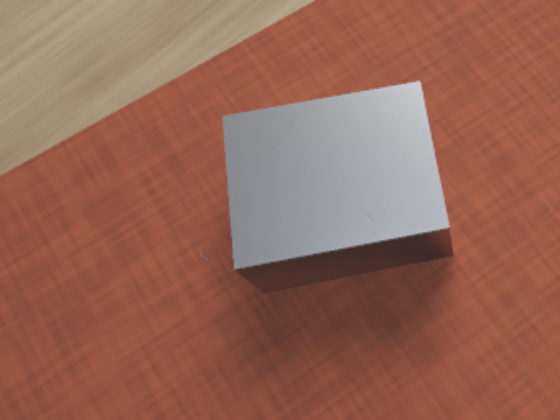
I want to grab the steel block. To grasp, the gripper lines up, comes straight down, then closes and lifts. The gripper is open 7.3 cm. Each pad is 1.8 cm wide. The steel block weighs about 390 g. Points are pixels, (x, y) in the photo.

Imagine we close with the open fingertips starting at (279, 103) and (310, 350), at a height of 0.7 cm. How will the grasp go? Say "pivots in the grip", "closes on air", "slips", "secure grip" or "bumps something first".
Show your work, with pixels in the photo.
Way in: clear.
The fingers overlap it by 1.5 cm from their tips.
Width at the pads: 4.3 cm
Once gripped, the pads press on it head-on.
Weight: about 390 g
Center of mass: (341, 187), 1.4 cm horizontally from the middle of where it's gripped
The pads can hold that.
Answer: secure grip
